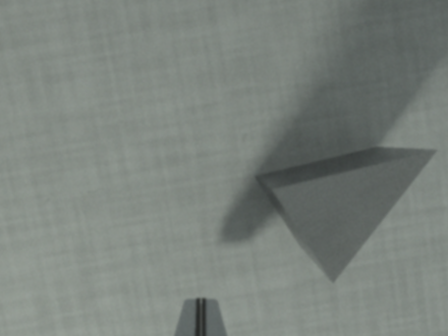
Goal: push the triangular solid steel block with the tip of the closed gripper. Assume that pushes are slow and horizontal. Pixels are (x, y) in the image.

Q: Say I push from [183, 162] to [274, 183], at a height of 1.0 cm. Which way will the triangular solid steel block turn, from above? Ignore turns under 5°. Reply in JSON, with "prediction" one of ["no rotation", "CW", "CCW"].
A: {"prediction": "no rotation"}

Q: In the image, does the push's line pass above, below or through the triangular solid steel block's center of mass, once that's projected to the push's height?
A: Through it

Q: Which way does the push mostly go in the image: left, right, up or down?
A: right
